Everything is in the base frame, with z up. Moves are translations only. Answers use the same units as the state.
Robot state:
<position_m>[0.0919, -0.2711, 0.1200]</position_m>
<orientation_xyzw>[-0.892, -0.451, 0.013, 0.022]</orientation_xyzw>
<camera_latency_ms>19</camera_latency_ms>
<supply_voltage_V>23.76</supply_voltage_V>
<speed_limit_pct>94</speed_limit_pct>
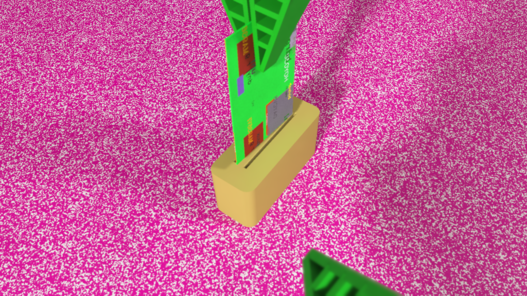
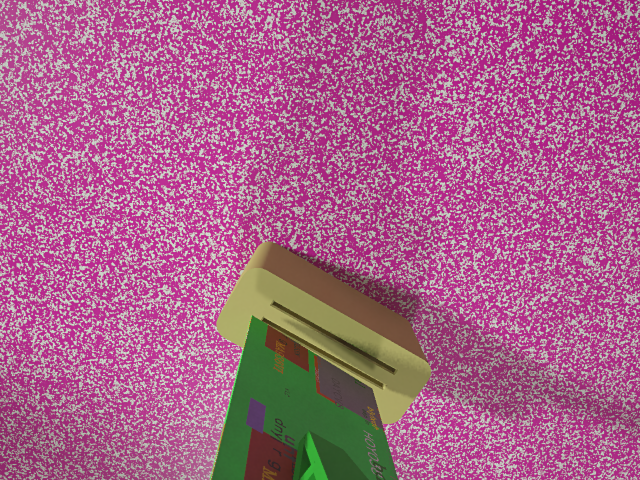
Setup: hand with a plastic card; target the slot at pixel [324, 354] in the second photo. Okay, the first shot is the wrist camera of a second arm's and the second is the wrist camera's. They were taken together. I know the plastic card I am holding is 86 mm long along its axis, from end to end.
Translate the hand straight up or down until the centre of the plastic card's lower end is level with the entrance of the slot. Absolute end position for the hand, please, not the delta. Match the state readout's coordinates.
[0.0919, -0.2711, 0.1145]
